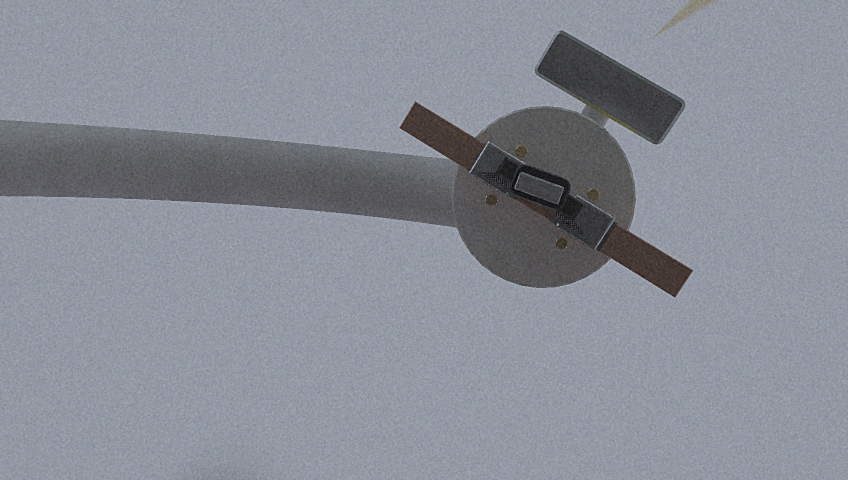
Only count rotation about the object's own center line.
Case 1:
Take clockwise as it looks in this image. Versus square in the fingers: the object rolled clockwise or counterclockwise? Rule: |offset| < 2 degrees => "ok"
counterclockwise

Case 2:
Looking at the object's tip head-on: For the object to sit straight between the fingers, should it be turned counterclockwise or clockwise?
clockwise

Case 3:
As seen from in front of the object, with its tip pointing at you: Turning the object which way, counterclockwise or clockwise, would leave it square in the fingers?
clockwise

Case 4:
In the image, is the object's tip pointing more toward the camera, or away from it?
toward
